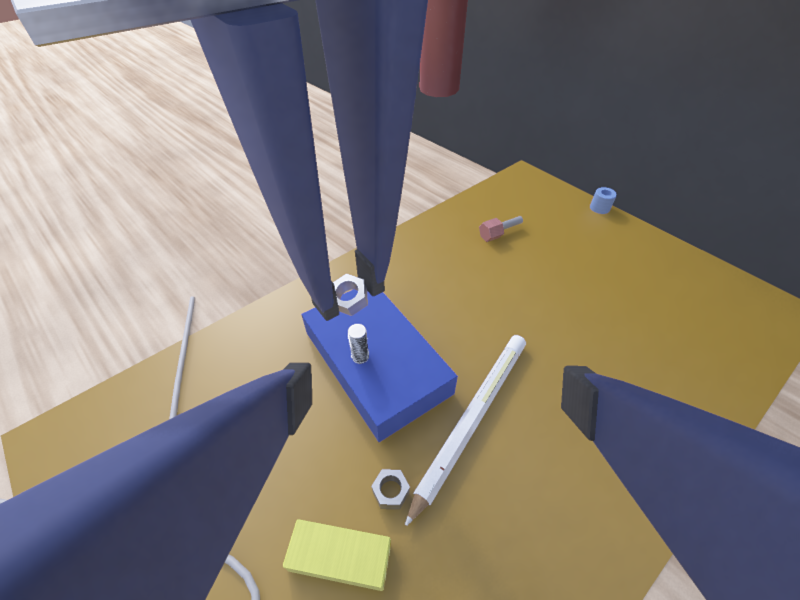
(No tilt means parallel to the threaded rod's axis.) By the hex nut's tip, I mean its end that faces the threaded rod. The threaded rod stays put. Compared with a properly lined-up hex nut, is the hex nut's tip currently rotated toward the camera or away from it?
The tip is rotated 12° away from the camera.

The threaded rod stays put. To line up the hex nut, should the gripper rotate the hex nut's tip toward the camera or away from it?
Rotate the tip 12° toward the camera.

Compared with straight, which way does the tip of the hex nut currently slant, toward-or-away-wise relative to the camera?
Away from the camera

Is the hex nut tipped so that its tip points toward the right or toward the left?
Its tip points toward the right.
